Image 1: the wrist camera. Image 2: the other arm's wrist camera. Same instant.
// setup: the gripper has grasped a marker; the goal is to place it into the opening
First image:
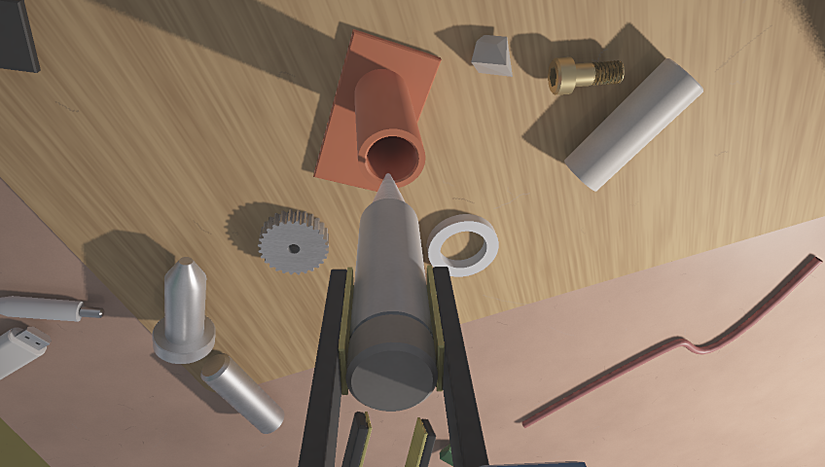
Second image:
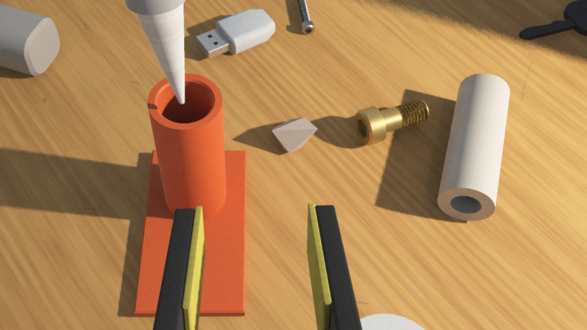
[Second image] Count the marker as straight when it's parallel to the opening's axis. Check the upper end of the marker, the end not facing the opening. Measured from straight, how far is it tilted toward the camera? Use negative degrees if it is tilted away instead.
-8.6°
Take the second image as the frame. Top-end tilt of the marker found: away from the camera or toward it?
The top end is tilted 8.6° away from the camera.
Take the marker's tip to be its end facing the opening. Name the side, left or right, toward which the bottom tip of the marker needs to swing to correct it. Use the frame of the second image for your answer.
left
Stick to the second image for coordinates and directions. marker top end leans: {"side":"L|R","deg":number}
{"side":"L","deg":5.1}
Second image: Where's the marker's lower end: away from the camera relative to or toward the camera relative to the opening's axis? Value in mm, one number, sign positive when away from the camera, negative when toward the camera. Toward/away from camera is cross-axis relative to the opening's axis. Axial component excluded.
-4.0
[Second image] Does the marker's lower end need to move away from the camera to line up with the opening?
yes
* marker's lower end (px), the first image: x=388, y=175
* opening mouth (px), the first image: x=392, y=160
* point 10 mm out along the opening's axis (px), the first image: x=394, y=174
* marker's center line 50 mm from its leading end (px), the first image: x=389, y=247
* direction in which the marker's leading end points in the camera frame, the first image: [-0.06, -0.47, 0.88]
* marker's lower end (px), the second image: x=182, y=102
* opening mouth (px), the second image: x=185, y=100
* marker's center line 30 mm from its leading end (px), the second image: x=162, y=20
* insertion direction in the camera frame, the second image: [-0.06, 0.57, 0.82]
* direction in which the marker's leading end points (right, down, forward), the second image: [0.05, 0.67, 0.74]
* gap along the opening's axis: 4.0 mm
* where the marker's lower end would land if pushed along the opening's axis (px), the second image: x=183, y=110
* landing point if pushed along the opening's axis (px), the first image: x=387, y=169
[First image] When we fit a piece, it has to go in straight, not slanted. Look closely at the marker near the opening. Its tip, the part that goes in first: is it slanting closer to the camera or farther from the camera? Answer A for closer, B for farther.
B
